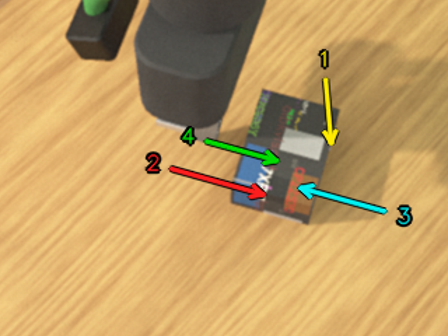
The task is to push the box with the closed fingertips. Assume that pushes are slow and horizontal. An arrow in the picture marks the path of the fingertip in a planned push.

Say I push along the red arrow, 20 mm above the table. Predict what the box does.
It slides, and turns counterclockwise by about 30° (seen from above).
